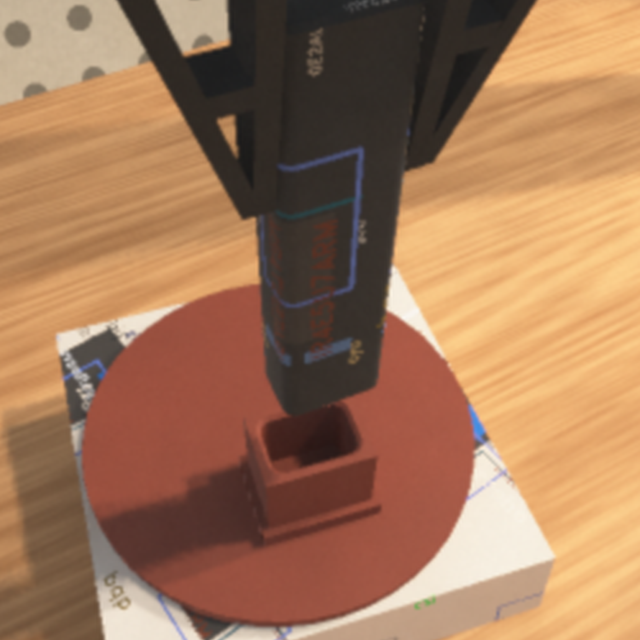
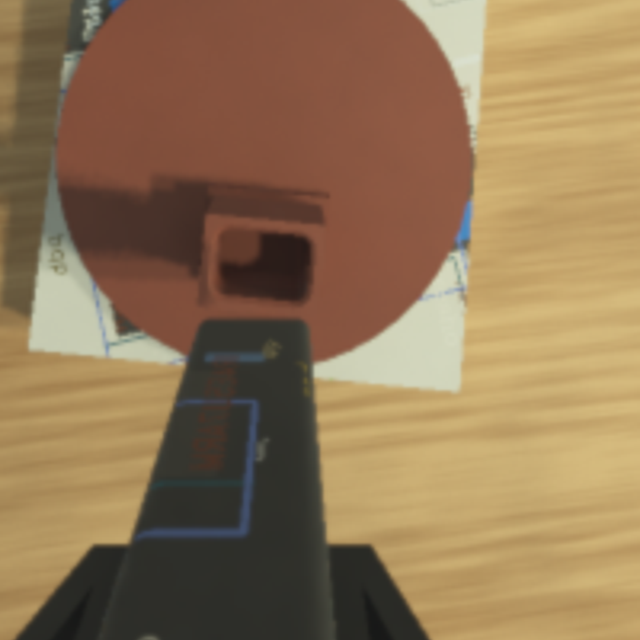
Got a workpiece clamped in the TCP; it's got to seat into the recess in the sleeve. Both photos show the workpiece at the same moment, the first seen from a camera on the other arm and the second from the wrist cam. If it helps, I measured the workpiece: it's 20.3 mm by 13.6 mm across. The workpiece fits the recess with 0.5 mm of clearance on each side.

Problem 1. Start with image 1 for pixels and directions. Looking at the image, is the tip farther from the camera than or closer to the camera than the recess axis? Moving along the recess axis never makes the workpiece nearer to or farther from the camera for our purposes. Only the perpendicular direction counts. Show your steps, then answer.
Image 1: tip at [321, 378], recess at [308, 435]
Image 2: tip at [253, 355], recess at [261, 266]
Let g be the gap along the axis, d the offset away from image 1's camera, and s the offset to the right in image 1
s ≈ 2.4 mm
In image 1 it looks 11.3 mm out along the axis: 0.52 g + 0.85 d - 0.01 s = 11.3
In image 2 it looks 15.0 mm out along the axis: 0.27 g - 0.92 d + 0.3 s = 15.0
Solving: g = 31.9 mm, d = -6.2 mm
So: Closer
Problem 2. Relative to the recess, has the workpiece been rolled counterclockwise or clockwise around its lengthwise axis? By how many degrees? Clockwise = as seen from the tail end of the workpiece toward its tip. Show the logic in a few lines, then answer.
Across its tip, its midline runs from [277, 393] to [363, 363]
Matched to the recess, that would run from [276, 390] to [365, 366]
So it's rolled about 5° counterclockwise
So: 5° counterclockwise
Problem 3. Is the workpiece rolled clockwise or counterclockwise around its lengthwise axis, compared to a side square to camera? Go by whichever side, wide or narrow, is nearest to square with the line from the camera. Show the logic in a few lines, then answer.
Across its tip, its midline runs from [277, 393] to [363, 363]
Square to the camera, that would run from [274, 376] to [368, 379]
So it's rolled about 26° counterclockwise
So: Counterclockwise
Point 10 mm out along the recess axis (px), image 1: [309, 412]
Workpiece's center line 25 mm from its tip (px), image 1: [323, 295]
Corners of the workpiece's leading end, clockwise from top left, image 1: [266, 371], [350, 342], [377, 385], [289, 417]
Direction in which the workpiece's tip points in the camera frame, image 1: [0.04, 0.63, 0.78]
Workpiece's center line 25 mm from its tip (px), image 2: [245, 425]
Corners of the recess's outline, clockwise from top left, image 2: [217, 228], [312, 237], [306, 304], [210, 295]
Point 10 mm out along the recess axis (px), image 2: [260, 279]
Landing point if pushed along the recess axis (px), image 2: [259, 297]
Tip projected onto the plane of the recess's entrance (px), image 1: [318, 458]
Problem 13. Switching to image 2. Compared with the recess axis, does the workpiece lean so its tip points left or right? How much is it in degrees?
0°
